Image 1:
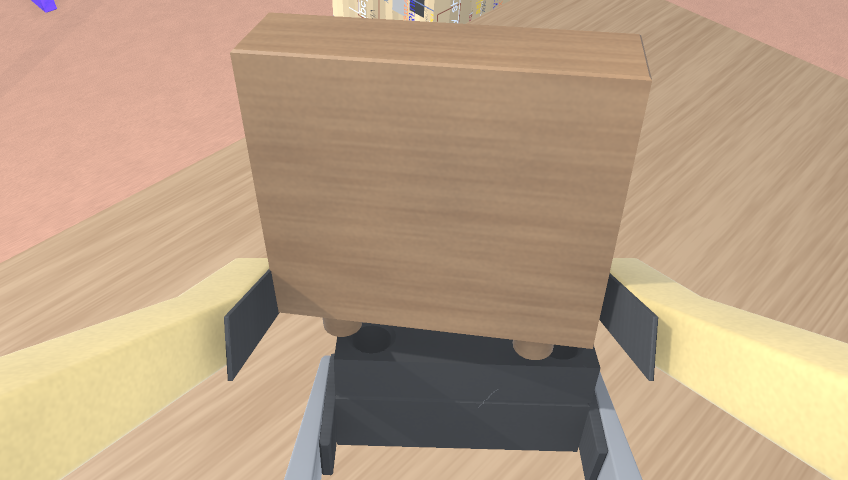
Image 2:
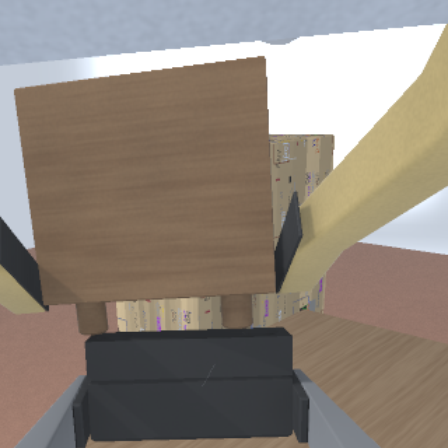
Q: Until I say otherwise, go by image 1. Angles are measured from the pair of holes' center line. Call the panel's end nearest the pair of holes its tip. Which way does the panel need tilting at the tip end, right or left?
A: Left
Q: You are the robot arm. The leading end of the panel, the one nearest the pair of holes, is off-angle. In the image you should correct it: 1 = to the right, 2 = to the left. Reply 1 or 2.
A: 2
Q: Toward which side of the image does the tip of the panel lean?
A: Right
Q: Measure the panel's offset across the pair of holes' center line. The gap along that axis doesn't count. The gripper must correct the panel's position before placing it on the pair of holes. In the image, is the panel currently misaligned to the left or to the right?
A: To the left
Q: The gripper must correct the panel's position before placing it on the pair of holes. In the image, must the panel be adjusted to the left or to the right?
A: To the right
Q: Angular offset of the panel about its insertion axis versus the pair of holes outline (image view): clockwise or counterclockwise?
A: clockwise
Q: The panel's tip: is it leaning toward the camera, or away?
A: away
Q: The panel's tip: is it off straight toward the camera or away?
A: Away, by 3°.
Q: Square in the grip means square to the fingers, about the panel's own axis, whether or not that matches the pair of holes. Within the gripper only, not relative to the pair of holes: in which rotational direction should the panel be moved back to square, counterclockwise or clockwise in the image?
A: Counterclockwise
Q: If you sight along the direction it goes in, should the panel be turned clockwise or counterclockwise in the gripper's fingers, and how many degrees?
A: Counterclockwise, 9 degrees
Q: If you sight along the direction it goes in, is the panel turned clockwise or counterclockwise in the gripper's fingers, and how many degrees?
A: Clockwise, 9 degrees
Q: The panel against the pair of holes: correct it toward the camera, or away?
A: away
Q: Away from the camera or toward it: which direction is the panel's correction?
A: Away from the camera.
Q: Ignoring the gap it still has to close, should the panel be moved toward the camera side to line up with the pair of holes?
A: No
